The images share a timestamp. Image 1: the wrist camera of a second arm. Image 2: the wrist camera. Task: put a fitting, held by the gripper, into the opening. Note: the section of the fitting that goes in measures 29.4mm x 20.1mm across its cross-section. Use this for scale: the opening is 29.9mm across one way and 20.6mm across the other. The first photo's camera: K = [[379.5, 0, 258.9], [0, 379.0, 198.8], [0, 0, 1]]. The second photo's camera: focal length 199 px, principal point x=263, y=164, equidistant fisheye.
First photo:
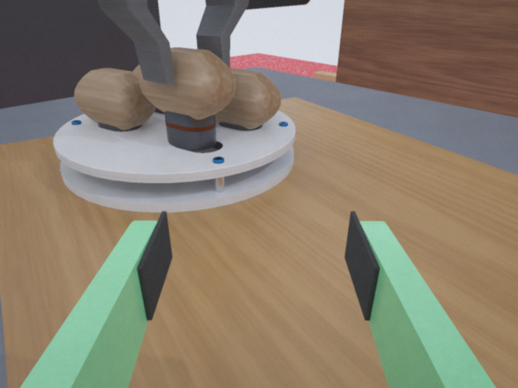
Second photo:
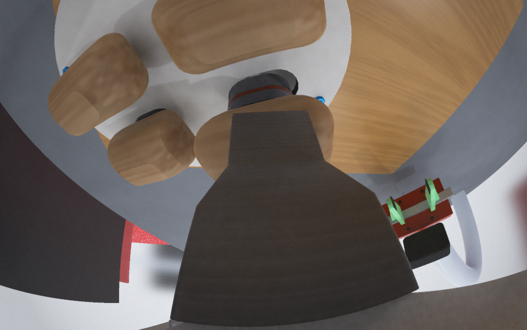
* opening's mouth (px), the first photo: x=197, y=144
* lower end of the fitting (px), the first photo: x=192, y=142
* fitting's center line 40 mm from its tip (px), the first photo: x=186, y=69
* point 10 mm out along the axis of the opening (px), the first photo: x=196, y=127
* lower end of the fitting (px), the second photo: x=259, y=92
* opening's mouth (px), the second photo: x=267, y=90
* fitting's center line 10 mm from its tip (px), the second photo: x=260, y=105
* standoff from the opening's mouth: 0.1 mm
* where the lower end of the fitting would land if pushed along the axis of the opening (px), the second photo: x=259, y=92
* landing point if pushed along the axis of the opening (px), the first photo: x=192, y=143
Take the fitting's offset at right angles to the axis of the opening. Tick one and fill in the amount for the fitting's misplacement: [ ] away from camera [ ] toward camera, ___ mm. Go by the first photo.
Away from camera, 2.6 mm
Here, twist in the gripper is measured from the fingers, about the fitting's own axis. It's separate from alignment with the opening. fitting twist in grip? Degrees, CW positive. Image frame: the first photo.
-13°
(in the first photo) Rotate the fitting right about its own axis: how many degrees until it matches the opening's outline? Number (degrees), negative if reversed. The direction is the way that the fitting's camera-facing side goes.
0
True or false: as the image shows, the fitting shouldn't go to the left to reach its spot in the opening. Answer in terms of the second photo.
True
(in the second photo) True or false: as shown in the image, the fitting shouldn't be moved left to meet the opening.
True
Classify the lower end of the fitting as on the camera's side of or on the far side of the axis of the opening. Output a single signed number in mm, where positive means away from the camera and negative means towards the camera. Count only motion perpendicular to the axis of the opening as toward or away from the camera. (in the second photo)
0.5
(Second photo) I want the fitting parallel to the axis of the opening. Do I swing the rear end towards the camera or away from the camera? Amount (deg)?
0 deg
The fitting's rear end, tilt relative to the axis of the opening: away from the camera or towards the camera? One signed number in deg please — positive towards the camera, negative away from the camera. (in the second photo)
0
